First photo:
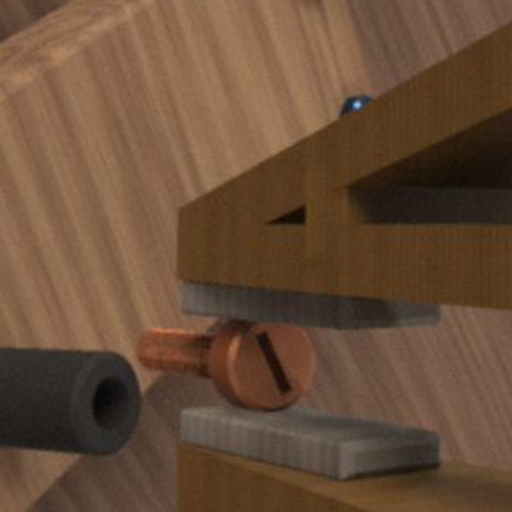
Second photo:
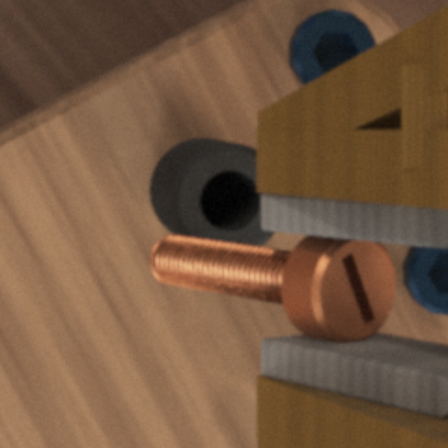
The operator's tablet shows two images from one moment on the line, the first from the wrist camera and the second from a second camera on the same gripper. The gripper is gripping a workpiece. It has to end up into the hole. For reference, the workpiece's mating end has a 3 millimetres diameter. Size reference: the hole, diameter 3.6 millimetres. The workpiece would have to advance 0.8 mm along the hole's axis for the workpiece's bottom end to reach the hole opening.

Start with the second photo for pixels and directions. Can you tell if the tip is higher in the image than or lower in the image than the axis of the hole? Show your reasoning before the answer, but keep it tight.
Tip at (169, 259), hole at (230, 200)
Gap along the axis ≈ 0.8 mm
Pushed straight in, it lands at (168, 257)
Its miss has a component of 55.4 px down in the image
Scale that way ≈ 16.72 px/mm
Offset = 55.4 / 16.72 = 3.3 mm
=> Lower
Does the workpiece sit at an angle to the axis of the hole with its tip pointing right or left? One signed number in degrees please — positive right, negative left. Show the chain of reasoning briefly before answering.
Tip at (169, 259)
10 mm back along its center line: (274, 275)
If it were straight, that would be at (195, 278)
The difference has a component of 82.3 px right
At about 18.45 px/mm, that's 82.3 / 18.45 = 4.5 mm
Its rear end leans asin(4.5 / 10) = 27° that way, so its tip points left
=> -27
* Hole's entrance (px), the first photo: (111, 403)
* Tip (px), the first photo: (155, 349)
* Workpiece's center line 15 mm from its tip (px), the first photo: (257, 361)
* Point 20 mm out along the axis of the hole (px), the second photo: (301, 228)
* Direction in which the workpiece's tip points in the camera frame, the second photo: [-0.67, -0.03, 0.74]
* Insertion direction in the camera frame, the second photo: [-0.27, -0.02, 0.96]
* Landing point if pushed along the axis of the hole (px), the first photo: (146, 349)
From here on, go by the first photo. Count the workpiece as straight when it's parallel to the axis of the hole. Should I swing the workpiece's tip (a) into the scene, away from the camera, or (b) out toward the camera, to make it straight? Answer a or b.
b
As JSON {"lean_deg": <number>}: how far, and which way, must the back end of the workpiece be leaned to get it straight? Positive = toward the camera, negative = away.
{"lean_deg": -26}
